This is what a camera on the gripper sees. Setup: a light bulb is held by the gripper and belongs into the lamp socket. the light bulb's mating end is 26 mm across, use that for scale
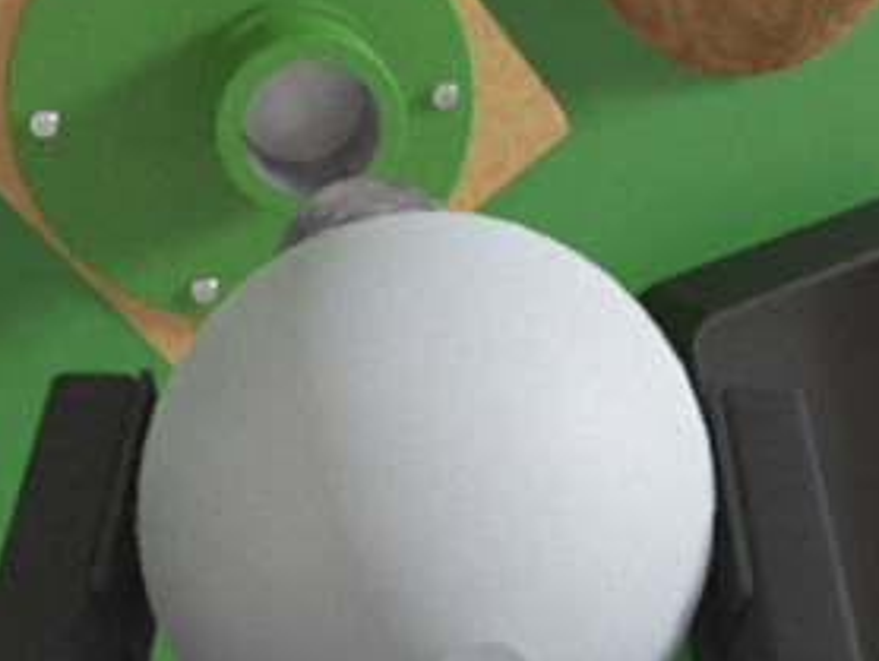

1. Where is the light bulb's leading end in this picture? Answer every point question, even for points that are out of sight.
(367, 261)
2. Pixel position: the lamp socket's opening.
(312, 129)
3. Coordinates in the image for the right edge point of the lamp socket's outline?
(381, 125)
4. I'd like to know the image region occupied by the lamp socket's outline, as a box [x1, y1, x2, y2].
[241, 61, 381, 196]
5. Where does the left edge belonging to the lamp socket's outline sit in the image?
(241, 133)
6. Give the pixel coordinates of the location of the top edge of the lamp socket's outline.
(309, 61)
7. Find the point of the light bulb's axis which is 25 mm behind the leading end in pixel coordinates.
(388, 341)
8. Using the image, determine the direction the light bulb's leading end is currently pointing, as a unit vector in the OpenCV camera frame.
[-0.20, -0.29, 0.93]
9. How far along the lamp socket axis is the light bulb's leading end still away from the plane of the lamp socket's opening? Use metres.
Can't tell exactly from nearly end-on: roughly 0.0620 to 0.0870 m. A look from the side would help.
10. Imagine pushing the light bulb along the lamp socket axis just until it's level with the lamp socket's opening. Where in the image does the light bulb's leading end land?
(311, 128)
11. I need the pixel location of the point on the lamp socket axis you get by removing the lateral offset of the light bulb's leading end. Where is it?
(369, 264)
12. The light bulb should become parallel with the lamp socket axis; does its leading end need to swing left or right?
Left
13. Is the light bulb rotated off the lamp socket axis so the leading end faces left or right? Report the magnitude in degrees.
Right, 3°
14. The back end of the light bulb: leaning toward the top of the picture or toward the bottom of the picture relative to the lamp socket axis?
Down
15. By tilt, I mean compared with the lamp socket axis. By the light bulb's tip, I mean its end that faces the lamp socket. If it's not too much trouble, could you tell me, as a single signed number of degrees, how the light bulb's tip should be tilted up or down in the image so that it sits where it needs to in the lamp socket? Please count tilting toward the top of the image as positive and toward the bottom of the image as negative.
-2°
